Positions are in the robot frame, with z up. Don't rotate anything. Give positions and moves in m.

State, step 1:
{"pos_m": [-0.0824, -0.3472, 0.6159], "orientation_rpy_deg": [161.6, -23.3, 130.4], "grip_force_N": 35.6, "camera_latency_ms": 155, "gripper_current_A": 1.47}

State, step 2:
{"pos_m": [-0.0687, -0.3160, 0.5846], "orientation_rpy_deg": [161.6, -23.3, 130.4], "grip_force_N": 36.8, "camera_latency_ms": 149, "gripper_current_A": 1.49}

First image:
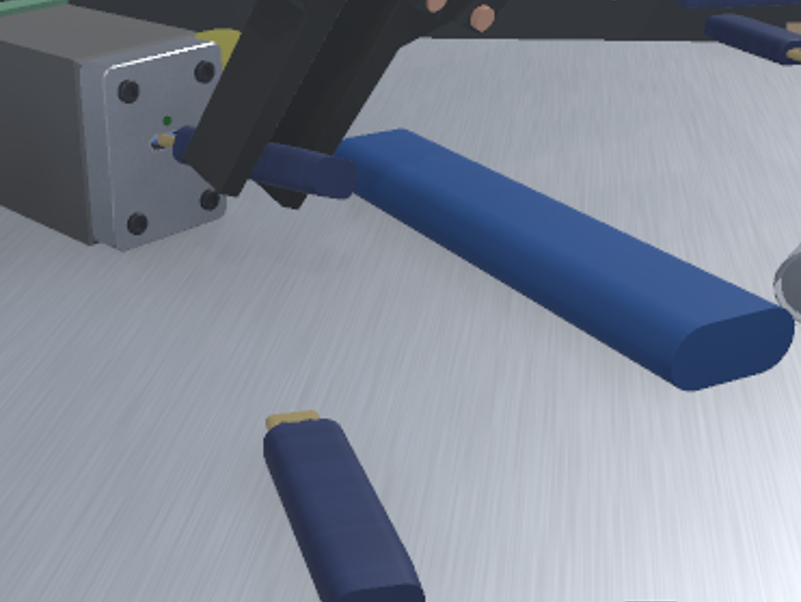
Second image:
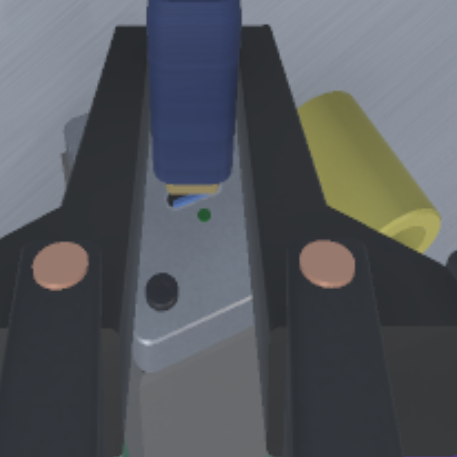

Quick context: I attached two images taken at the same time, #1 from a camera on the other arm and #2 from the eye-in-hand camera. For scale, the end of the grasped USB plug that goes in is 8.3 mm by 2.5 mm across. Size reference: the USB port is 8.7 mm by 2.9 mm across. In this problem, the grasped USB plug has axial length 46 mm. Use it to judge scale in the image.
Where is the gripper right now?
[-0.0687, -0.3160, 0.5846]
